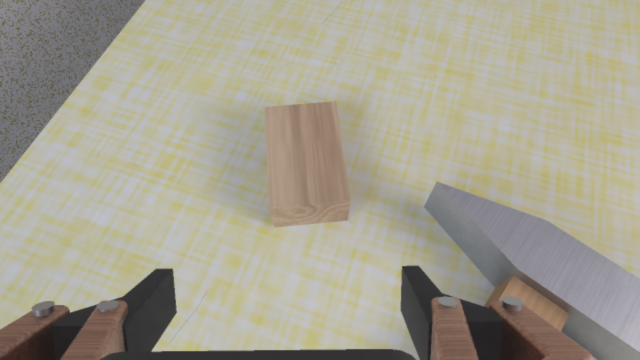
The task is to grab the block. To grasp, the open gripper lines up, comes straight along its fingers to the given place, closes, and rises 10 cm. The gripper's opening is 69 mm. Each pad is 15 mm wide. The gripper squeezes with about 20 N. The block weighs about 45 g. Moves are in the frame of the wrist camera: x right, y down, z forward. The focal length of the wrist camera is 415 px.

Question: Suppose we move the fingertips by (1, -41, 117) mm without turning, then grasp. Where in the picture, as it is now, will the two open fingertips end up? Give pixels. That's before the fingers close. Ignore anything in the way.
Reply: (246, 167) and (364, 165)

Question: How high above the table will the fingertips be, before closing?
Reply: 10 mm

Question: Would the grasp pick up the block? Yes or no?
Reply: Yes

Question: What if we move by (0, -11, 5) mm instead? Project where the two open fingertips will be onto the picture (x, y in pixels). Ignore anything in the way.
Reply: (180, 251) and (398, 248)

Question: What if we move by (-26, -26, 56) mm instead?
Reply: (161, 198) and (317, 197)
